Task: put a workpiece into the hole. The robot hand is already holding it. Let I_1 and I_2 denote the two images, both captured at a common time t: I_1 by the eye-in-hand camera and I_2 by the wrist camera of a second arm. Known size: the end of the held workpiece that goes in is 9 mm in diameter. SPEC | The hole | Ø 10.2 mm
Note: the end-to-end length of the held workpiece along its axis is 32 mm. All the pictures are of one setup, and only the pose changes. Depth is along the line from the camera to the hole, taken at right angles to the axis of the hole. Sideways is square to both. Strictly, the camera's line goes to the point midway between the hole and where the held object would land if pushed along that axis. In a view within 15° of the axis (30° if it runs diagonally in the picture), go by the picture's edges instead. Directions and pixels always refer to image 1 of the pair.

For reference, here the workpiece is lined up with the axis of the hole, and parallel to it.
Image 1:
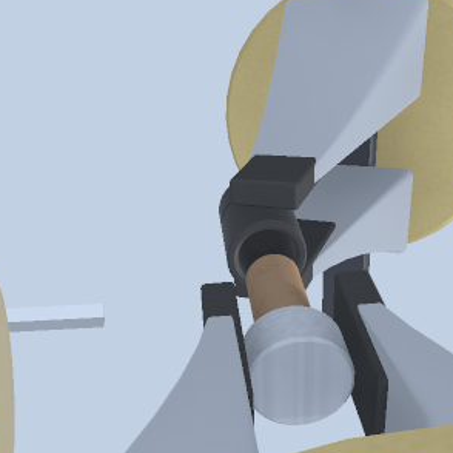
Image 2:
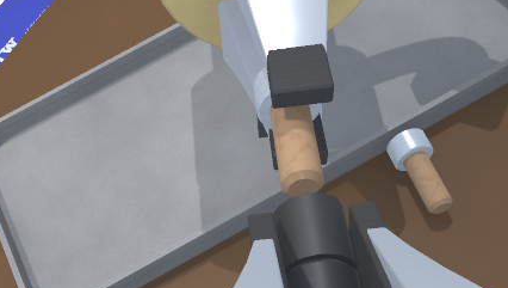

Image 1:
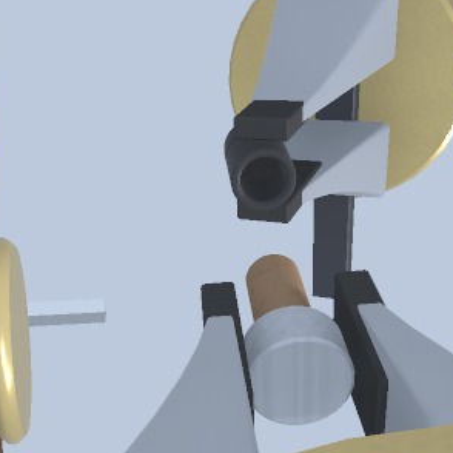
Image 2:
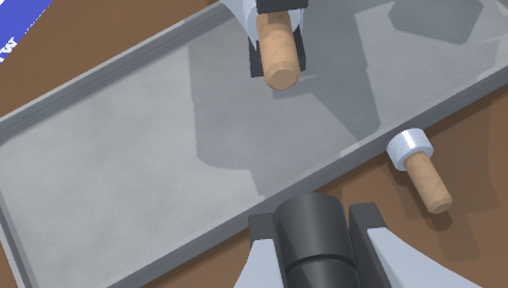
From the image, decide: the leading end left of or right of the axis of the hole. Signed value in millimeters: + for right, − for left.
-4
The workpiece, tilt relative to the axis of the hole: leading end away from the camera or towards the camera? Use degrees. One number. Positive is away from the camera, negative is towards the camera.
0
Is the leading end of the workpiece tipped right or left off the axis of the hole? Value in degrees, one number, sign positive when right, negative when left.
0
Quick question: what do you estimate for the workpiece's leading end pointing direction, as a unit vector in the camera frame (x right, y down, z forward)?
[0.01, -0.55, 0.83]
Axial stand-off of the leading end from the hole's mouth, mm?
44 mm

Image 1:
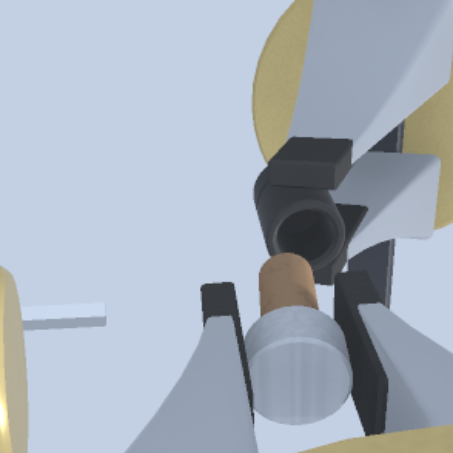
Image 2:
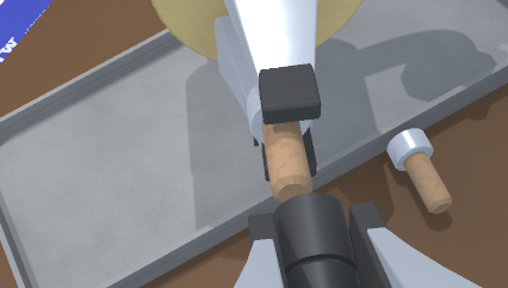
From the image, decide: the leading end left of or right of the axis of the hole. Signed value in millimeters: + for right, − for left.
-5
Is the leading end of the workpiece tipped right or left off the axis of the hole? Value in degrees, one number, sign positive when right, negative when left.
5
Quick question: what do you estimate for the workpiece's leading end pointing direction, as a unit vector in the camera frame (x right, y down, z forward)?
[0.09, -0.56, 0.82]
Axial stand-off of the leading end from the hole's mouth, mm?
9 mm

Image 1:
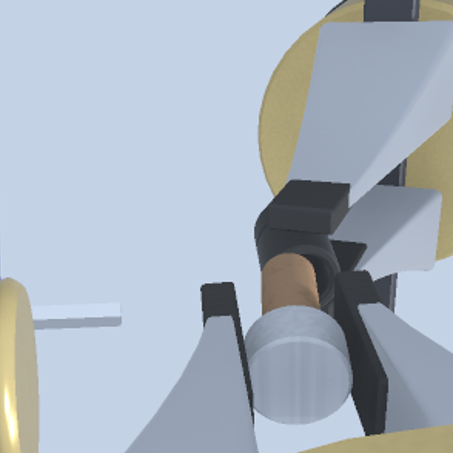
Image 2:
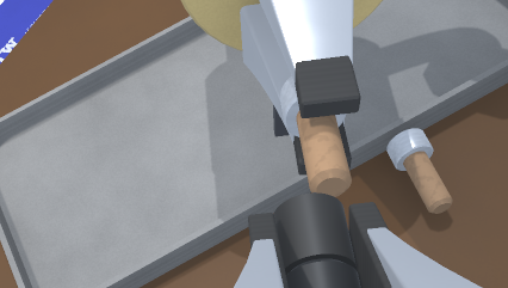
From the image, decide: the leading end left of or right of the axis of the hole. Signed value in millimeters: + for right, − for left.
-2
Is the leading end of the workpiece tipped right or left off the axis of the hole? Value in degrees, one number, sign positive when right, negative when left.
4
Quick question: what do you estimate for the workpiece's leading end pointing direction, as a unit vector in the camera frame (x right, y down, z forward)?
[0.11, -0.56, 0.82]
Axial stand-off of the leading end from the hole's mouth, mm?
9 mm

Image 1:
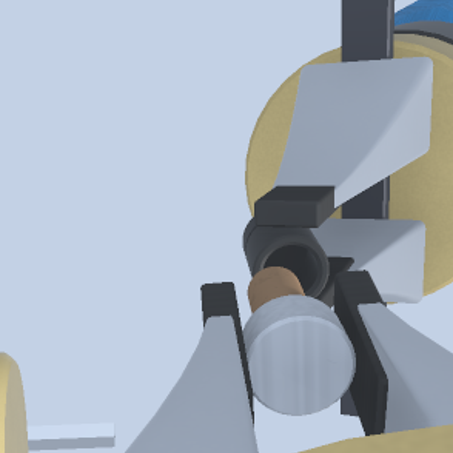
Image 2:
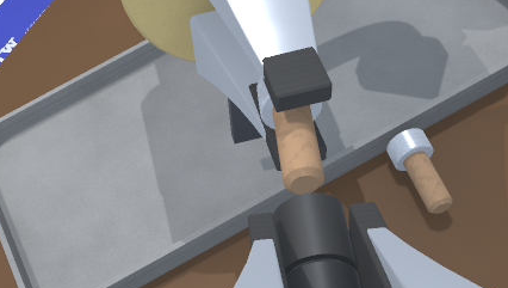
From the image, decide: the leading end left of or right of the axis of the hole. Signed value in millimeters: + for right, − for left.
-4
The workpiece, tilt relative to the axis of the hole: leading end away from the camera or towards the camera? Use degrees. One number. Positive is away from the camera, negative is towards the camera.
0
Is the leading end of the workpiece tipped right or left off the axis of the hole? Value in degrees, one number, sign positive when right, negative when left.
0
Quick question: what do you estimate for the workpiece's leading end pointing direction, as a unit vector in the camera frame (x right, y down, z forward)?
[0.03, -0.41, 0.91]
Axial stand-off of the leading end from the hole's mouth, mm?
11 mm
